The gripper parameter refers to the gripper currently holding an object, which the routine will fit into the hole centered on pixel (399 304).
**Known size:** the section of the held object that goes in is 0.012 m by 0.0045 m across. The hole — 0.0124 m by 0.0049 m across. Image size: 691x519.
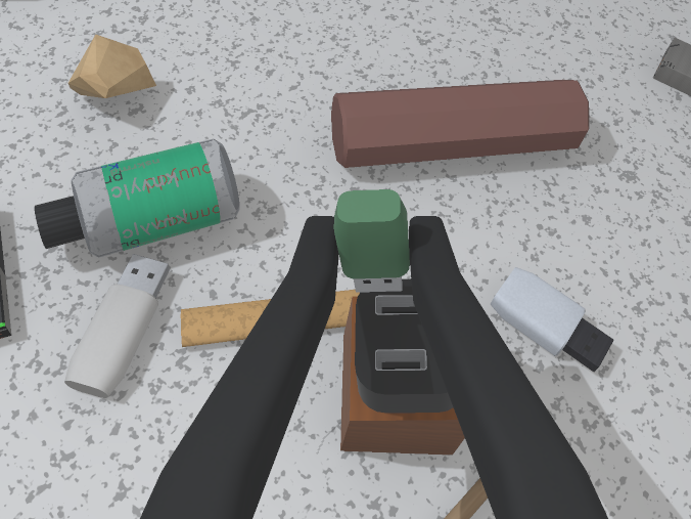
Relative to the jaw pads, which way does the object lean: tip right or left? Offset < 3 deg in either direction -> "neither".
Right
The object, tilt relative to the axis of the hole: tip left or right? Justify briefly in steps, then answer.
Tip at (378, 284)
30 mm back along its center line: (370, 221)
If it were straight, that would be at (375, 221)
The difference has a component of 4.7 px left
At about 4.42 px/mm, that's 4.7 / 4.42 = 1.1 mm
Its rear end leans asin(1.1 / 30) = 2° that way, so its tip points right
Answer: Right
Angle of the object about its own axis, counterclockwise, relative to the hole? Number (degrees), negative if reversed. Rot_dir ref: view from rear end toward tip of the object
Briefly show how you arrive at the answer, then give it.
Across its tip, its midline runs from (355, 284) to (402, 283)
Matched to the hole, that would run from (355, 284) to (402, 283)
So it's rolled about 0°
Answer: 0
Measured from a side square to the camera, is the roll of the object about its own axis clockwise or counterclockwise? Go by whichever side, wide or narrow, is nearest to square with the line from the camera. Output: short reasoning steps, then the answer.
Across its tip, its midline runs from (355, 284) to (402, 283)
Square to the camera, that would run from (355, 287) to (401, 281)
So it's rolled about 6° clockwise
Answer: Clockwise
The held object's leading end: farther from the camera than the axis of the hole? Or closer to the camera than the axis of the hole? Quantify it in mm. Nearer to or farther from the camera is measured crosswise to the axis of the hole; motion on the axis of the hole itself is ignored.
2.1 mm farther
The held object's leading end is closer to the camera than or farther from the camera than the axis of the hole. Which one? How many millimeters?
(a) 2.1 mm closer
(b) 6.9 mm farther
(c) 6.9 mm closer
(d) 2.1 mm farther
d
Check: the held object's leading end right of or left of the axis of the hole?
Left
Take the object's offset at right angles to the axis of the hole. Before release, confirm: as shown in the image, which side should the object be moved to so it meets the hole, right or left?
Right
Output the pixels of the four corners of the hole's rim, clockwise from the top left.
(376, 296), (422, 296), (423, 313), (376, 313)
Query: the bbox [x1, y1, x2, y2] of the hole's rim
[376, 296, 423, 313]
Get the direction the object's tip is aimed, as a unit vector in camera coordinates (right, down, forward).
[0.07, 0.63, 0.77]
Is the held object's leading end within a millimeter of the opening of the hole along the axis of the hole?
No
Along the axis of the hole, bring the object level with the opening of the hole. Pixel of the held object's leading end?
(379, 297)
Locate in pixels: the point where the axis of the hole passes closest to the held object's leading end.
(399, 291)
